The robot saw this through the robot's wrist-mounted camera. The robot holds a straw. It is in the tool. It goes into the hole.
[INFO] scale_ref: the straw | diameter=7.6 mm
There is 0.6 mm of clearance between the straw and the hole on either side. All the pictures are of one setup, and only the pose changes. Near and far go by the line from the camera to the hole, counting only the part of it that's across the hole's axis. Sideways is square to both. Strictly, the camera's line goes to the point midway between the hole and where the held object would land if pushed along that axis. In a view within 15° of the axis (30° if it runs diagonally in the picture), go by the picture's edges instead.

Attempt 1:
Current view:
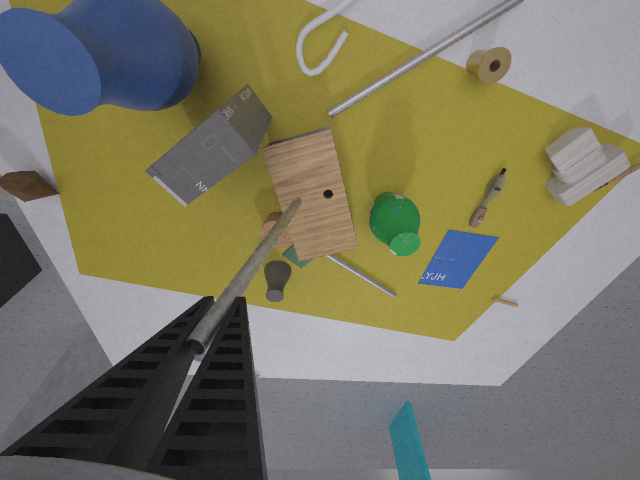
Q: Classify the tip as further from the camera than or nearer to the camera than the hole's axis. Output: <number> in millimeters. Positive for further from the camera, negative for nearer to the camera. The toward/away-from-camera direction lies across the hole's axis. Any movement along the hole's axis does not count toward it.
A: 4.0

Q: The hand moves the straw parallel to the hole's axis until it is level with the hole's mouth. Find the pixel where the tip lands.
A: [299, 194]

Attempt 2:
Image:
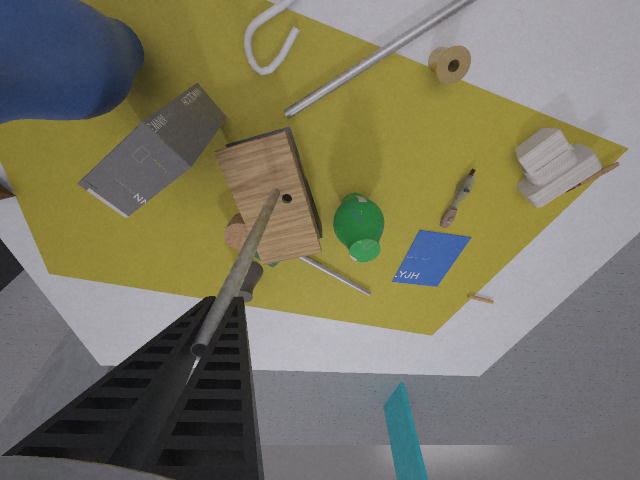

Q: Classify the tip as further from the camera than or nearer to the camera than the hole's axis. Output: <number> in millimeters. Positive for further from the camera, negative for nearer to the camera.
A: -4.5

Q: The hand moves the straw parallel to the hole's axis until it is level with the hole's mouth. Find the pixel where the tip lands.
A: [277, 189]

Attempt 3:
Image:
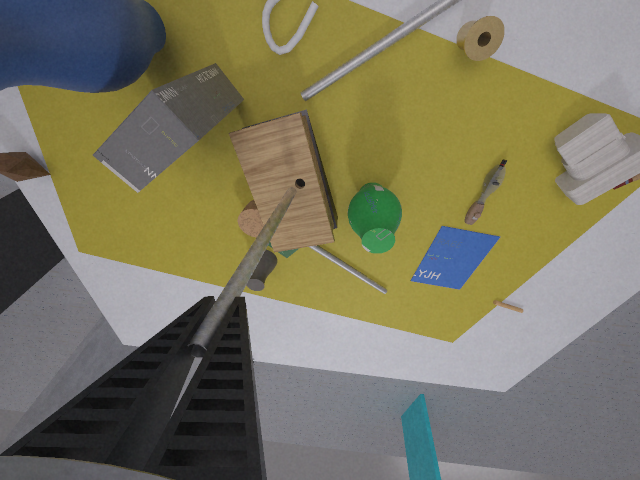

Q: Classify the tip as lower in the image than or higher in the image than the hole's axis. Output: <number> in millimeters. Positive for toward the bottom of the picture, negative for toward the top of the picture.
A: 3.6

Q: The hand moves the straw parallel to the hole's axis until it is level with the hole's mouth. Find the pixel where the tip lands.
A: [294, 187]

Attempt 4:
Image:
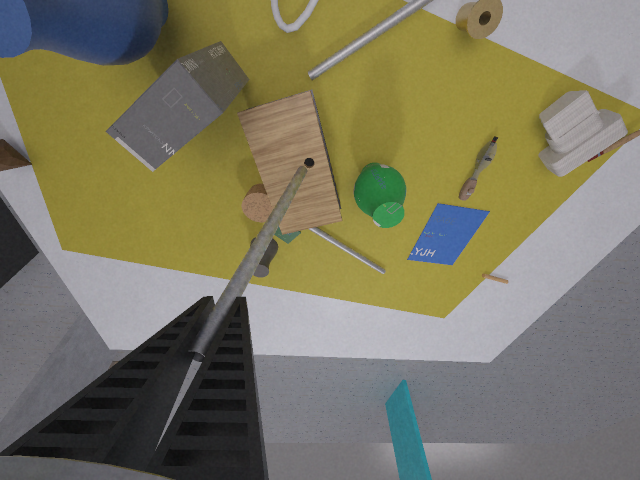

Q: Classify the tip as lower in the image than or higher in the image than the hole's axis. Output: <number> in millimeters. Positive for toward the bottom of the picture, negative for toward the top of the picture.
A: 0.0

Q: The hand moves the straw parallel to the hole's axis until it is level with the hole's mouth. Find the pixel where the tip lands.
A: [304, 162]

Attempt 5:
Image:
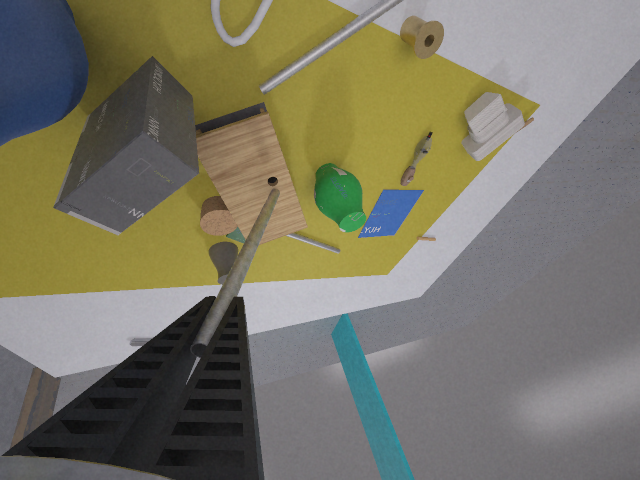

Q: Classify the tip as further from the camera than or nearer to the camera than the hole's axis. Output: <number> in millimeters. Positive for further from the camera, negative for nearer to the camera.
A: 3.9

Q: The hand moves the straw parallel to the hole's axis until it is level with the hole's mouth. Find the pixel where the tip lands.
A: [273, 185]

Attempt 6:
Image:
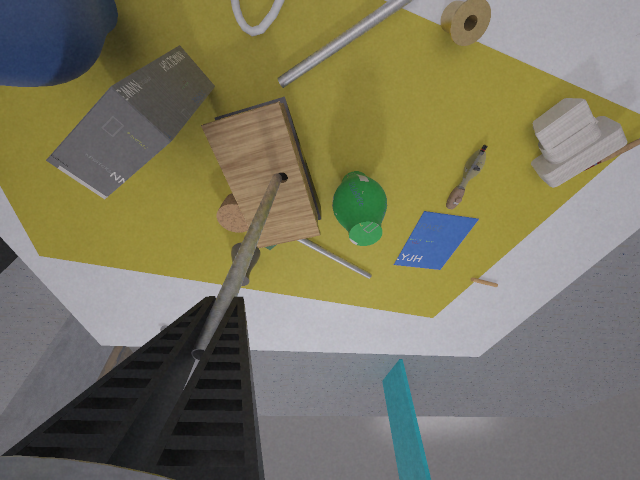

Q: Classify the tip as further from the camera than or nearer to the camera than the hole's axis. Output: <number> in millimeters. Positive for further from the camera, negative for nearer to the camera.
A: 1.9

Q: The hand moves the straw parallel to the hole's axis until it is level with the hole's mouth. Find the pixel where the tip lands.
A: [277, 177]

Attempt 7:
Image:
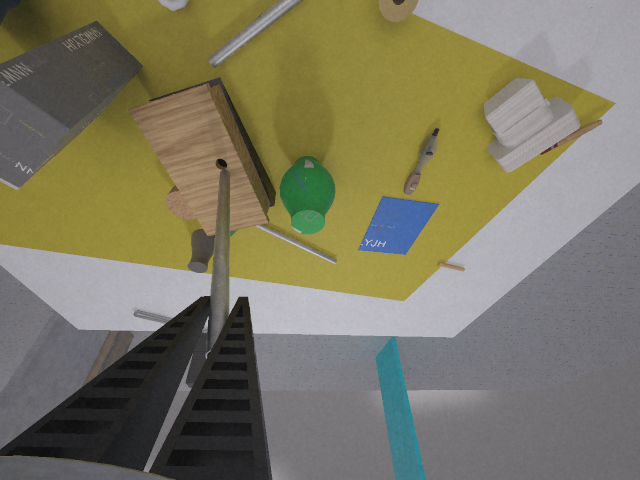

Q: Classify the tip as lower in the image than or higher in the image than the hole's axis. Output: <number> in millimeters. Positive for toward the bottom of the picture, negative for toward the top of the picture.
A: 6.7

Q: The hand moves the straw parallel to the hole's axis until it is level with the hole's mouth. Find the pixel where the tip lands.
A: [226, 172]

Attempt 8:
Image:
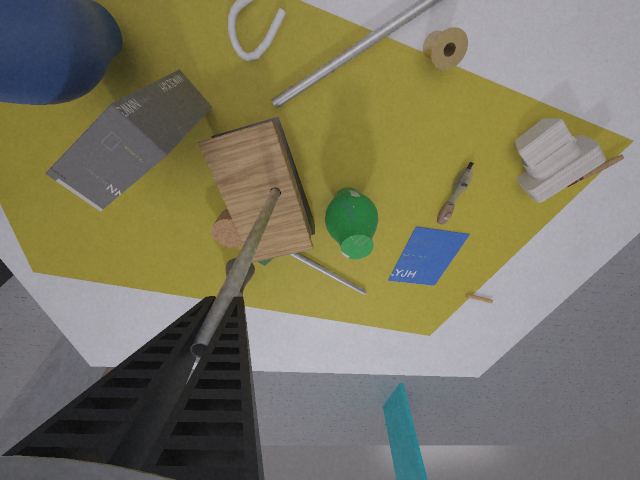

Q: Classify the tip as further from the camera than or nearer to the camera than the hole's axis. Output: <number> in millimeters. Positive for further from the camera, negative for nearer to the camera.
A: 0.0

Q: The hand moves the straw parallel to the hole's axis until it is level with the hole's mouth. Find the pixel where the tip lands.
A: [275, 192]
